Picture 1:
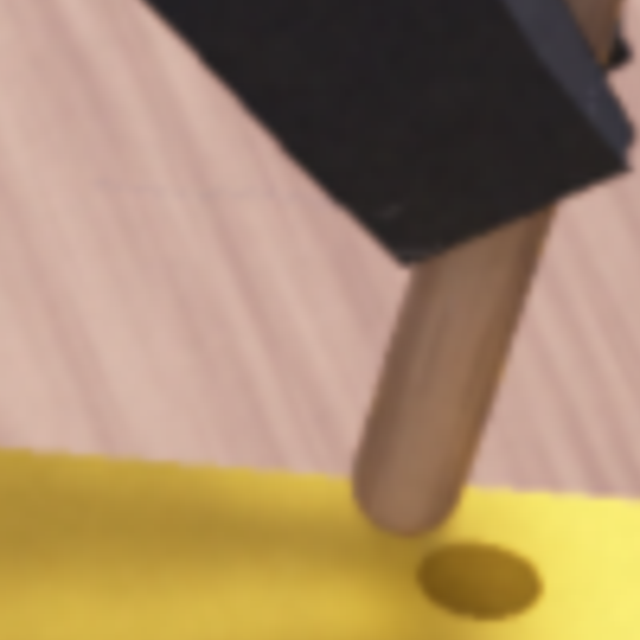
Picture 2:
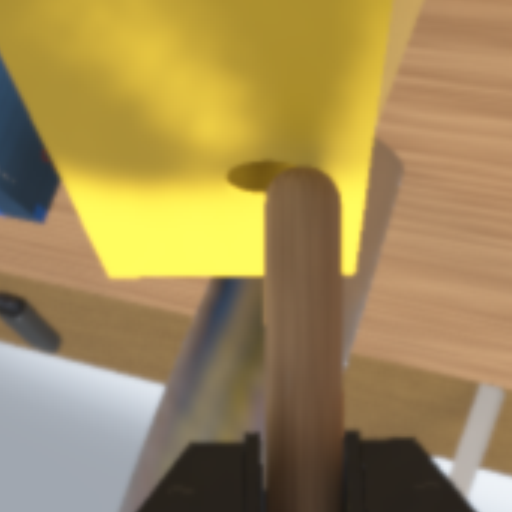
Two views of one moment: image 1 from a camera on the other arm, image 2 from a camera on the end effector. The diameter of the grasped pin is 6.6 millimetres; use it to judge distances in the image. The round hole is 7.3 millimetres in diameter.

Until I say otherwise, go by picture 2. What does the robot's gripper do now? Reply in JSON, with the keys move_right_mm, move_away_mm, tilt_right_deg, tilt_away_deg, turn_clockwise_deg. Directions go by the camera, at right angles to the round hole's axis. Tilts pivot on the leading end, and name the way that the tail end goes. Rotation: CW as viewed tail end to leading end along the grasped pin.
{"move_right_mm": -3.0, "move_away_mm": 5.1, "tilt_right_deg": 1, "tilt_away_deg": -8, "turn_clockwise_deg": 0}
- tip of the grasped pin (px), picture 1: x=394, y=522
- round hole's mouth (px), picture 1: x=480, y=580
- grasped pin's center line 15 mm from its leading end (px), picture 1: x=460, y=313
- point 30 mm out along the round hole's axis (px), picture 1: x=550, y=132
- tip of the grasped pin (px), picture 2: x=303, y=167
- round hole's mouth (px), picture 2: x=267, y=177
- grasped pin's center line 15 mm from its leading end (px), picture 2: x=303, y=347
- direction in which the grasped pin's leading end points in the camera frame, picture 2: [0.00, -1.00, -0.01]
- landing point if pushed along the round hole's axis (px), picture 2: x=302, y=153
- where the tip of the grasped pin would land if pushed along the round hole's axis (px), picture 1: x=391, y=540
